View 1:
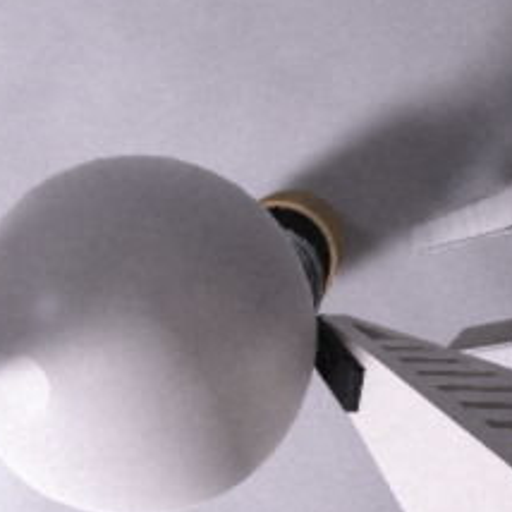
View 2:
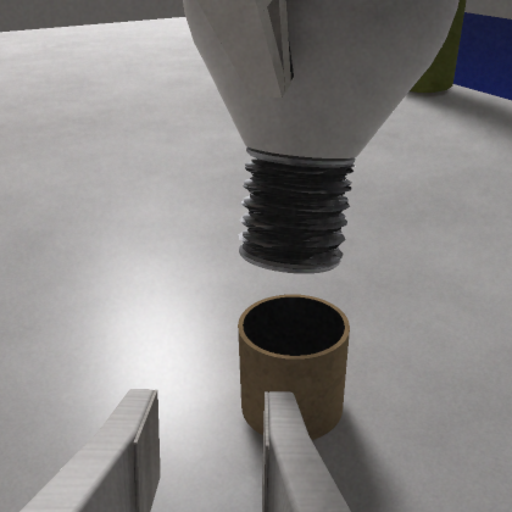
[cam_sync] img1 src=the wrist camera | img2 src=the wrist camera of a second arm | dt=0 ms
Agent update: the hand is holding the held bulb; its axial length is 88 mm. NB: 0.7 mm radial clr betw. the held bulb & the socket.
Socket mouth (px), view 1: [273, 263]
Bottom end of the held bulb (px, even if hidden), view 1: [269, 283]
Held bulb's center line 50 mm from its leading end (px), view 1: [160, 329]
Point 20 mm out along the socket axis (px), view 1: [260, 278]
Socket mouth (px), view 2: [293, 324]
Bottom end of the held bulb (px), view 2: [289, 257]
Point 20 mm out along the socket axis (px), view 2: [295, 258]
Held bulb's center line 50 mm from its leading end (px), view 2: [313, 34]
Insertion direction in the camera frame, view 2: [0.01, 0.83, 0.55]
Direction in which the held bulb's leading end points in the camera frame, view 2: [-0.09, 0.92, 0.37]
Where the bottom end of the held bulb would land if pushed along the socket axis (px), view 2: [288, 328]
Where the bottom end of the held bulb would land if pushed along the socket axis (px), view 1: [282, 267]
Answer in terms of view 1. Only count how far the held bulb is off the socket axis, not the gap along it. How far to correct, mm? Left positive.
2.3 mm
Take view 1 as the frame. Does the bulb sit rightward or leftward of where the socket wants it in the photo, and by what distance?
Rightward, 2.3 mm
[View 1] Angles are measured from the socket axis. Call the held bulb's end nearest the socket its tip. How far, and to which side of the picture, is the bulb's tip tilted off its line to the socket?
13° to the right
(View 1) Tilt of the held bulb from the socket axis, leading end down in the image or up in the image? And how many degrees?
Down, 1°
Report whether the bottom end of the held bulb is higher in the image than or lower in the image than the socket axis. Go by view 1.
Lower
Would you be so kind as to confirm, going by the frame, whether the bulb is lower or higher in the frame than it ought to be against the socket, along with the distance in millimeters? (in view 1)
Lower, 0.7 mm
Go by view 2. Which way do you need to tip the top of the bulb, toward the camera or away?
toward
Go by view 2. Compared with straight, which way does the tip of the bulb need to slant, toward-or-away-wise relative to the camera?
Away from the camera
